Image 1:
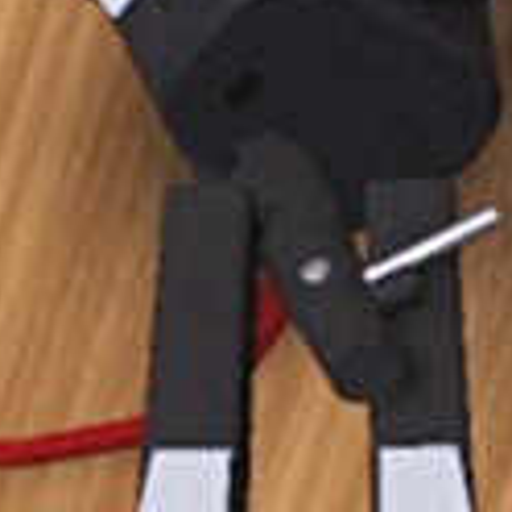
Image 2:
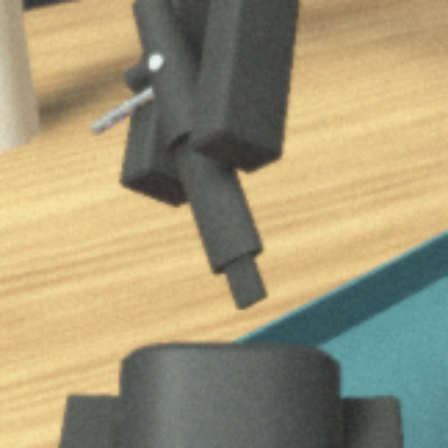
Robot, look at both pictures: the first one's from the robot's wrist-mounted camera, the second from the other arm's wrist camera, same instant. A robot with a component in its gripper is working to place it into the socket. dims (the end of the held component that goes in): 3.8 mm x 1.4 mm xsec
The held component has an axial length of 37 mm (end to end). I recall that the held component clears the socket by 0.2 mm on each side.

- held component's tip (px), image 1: [257, 143]
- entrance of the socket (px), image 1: [244, 91]
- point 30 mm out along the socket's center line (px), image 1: [233, 348]
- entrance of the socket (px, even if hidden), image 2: [251, 354]
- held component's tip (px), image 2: [252, 303]
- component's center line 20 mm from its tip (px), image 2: [194, 134]
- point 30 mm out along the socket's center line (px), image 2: [254, 83]
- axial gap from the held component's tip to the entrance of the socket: 6 mm
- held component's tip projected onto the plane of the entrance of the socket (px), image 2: [252, 357]
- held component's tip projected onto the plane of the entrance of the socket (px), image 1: [259, 99]

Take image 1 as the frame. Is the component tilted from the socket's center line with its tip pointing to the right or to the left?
left

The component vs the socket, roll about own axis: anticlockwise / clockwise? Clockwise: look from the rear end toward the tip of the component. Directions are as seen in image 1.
clockwise

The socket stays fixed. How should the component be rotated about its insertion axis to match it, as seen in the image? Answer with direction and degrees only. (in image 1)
counterclockwise 32.5 degrees

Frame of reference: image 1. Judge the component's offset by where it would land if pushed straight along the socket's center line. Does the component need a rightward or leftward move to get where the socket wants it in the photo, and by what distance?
Leftward, 1 mm

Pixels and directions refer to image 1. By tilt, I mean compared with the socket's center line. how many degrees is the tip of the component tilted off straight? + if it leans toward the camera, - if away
-15.4°

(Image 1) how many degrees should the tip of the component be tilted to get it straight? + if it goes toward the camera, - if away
+15.4°

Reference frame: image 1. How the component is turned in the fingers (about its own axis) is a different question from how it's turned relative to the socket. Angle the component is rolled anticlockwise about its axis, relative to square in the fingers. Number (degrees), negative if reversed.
22.0
